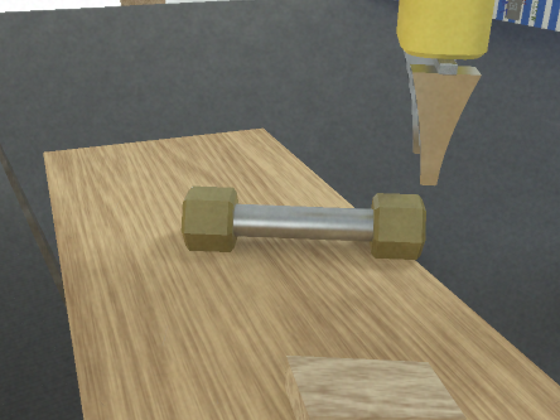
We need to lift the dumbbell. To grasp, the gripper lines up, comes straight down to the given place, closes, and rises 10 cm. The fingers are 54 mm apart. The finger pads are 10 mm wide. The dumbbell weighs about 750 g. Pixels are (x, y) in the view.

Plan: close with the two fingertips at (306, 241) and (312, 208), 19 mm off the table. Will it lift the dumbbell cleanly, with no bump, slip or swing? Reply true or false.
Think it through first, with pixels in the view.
Way in: clear.
The fingers overlap it by 14 mm from their tips.
Width at the pads: 24 mm
Once gripped, the pads press on it head-on.
Weight: about 750 g
Center of mass: (303, 222), 4 mm horizontally from the middle of where it's gripped
The pads can hold that.
Answer: true
